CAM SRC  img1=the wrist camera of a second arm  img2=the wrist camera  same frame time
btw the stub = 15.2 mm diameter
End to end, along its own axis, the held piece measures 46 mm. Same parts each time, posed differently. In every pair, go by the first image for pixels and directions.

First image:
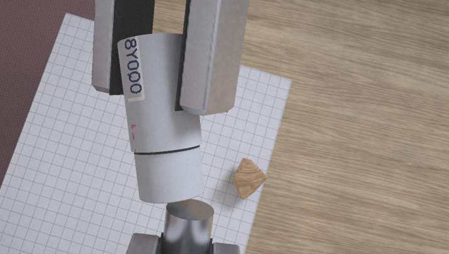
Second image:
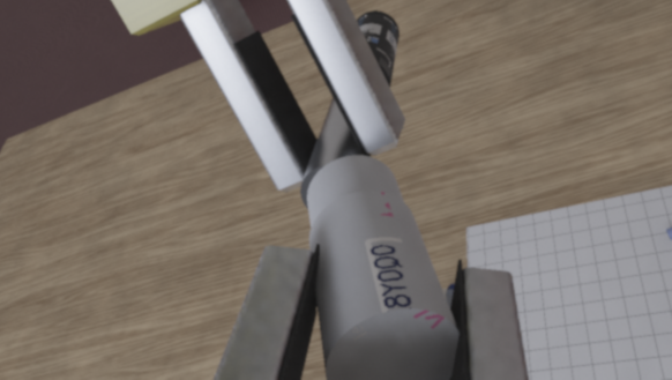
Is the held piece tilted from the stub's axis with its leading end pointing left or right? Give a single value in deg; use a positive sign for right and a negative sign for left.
13

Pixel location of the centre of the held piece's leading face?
(172, 194)

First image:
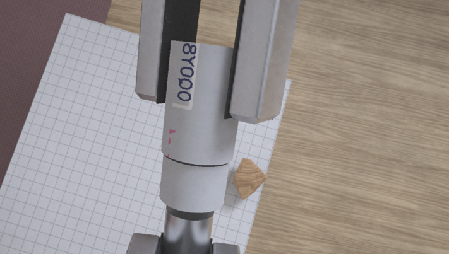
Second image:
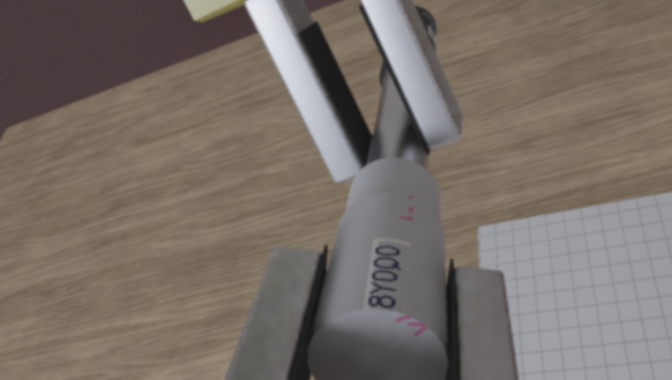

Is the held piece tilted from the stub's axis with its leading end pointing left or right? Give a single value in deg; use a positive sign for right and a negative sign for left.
0

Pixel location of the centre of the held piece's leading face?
(191, 198)

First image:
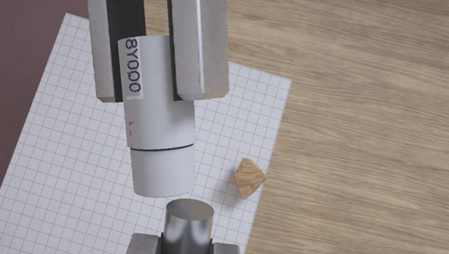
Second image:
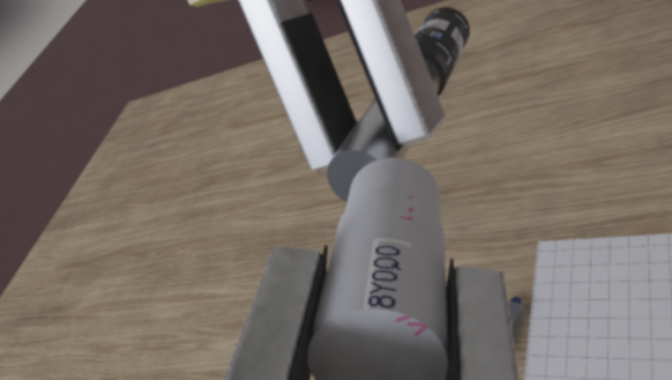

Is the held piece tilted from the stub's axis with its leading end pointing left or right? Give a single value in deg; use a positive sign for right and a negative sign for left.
10

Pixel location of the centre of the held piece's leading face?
(165, 187)

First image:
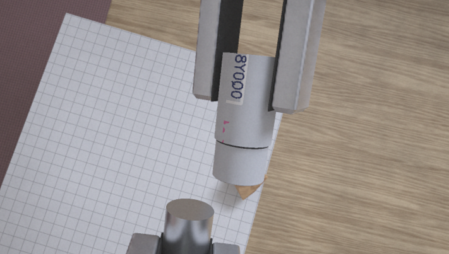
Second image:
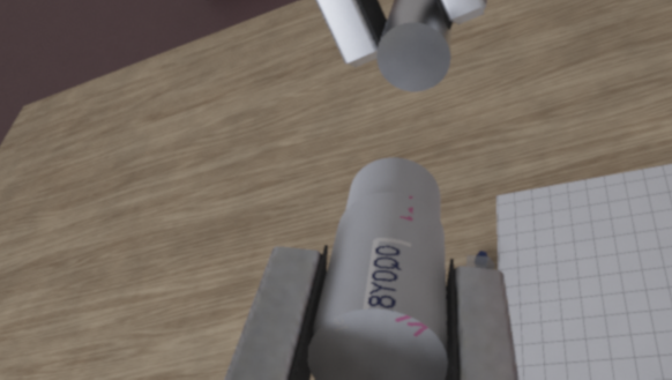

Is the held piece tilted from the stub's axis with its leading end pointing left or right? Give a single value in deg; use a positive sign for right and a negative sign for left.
2

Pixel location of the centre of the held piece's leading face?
(237, 176)

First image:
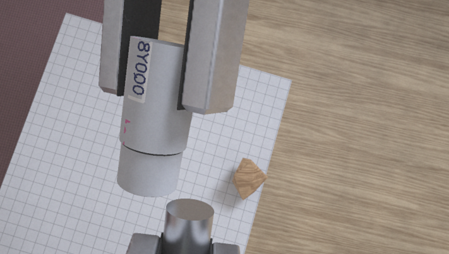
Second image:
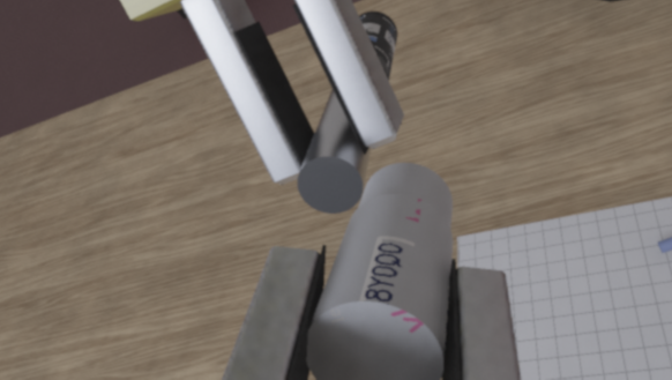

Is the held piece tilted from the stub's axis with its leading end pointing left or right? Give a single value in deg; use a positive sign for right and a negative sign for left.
-3

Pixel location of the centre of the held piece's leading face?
(147, 183)
